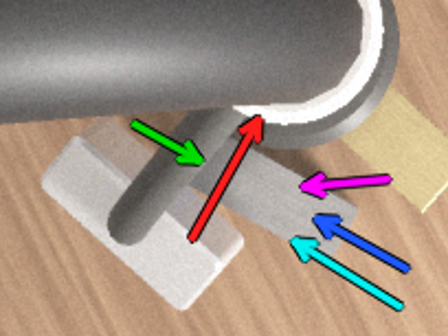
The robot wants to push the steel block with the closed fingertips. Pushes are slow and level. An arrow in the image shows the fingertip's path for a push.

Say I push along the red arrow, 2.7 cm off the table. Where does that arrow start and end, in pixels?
From (192, 238) to (258, 119)

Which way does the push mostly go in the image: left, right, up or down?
up

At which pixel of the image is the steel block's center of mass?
(269, 192)

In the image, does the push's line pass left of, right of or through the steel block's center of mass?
Left of it

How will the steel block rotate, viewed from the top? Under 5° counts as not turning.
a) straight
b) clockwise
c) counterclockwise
b
